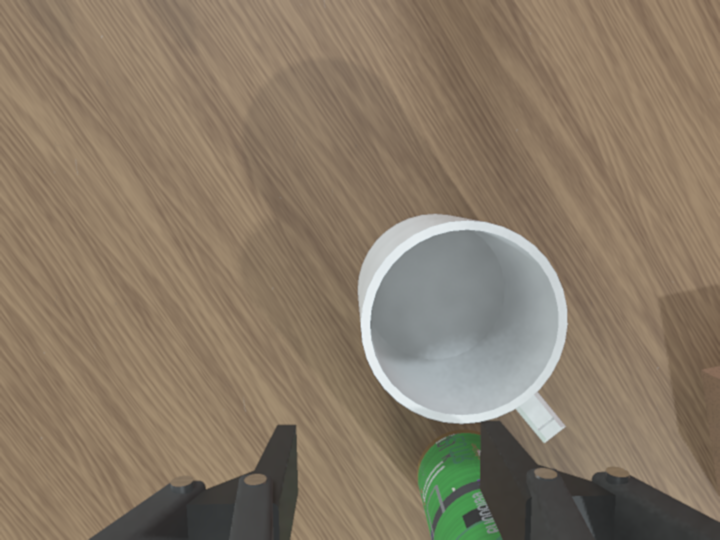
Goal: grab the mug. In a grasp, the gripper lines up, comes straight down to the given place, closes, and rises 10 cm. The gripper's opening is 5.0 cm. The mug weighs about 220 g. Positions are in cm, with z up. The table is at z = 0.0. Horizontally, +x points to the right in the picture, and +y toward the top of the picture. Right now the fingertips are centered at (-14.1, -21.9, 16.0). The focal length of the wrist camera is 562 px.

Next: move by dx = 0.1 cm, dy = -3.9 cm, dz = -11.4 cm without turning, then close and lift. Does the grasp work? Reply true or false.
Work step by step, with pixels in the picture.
Open fingertips: (322, 425) and (425, 423)
Their height above the table: 4.5 cm
Way in: clear.
Between the pads: nothing. They close 0.8 cm to the side of it.
Answer: false

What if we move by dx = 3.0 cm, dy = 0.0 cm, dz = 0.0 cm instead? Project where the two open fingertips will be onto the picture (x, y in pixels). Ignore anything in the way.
(405, 458) and (587, 454)

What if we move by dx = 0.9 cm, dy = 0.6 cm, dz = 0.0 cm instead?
(332, 439) and (515, 435)

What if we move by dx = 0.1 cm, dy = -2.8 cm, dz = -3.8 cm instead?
(311, 484) and (455, 481)

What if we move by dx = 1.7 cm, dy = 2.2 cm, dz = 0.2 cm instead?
(359, 384) and (547, 380)

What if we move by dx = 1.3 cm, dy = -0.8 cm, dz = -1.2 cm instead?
(344, 466) and (512, 463)

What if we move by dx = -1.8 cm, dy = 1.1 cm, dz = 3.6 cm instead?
(194, 489) and (436, 484)

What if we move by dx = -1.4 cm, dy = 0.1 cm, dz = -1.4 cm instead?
(254, 433) and (422, 429)

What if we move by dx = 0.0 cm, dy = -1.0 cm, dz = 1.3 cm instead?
(293, 520) and (490, 515)
